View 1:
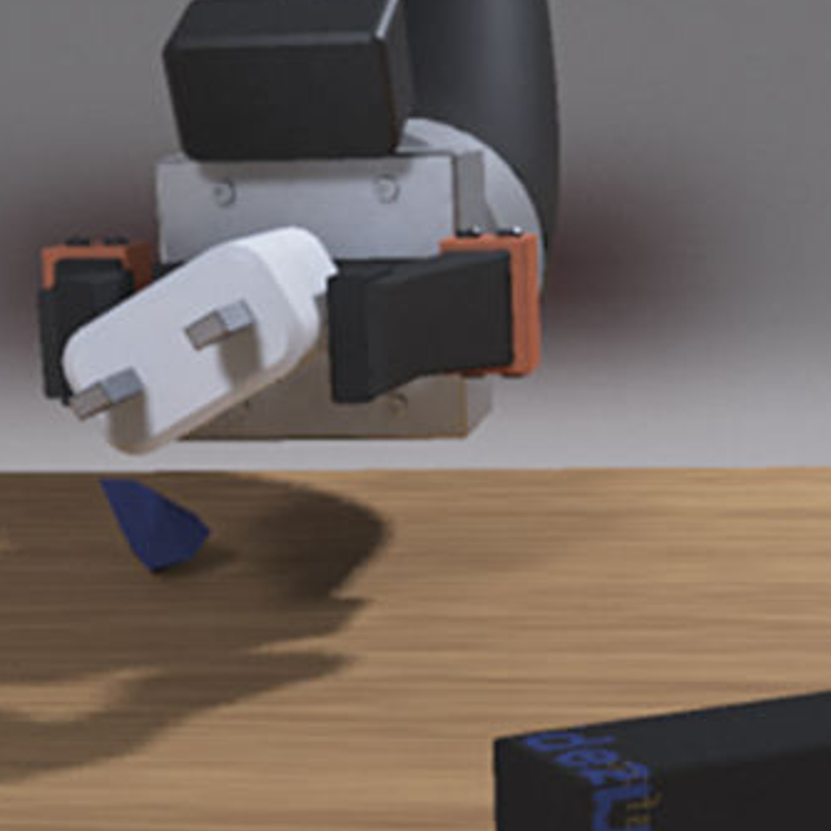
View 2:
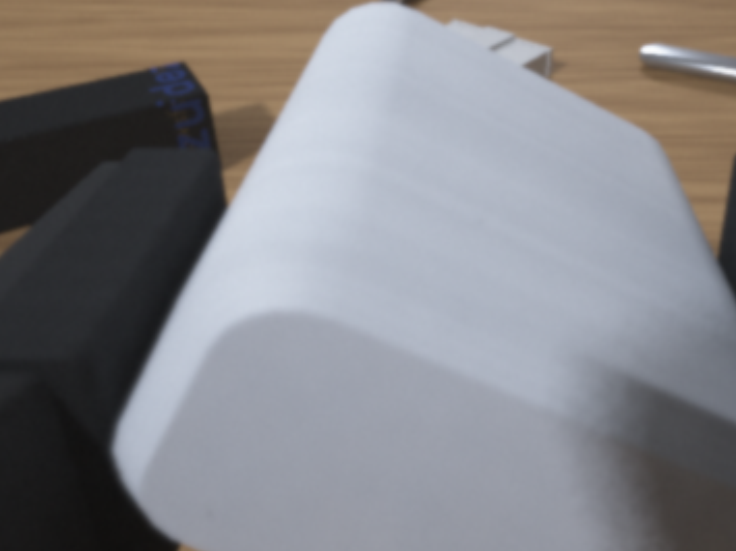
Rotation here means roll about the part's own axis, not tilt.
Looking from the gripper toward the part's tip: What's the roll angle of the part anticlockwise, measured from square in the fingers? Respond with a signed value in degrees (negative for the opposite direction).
-29

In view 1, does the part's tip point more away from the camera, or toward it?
toward

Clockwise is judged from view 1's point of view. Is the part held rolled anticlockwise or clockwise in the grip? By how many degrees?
anticlockwise, 29°

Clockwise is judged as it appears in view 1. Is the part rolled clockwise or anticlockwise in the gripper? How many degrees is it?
anticlockwise, 29°

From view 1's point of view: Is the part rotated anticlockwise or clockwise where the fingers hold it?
anticlockwise

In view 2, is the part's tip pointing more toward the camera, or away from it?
away
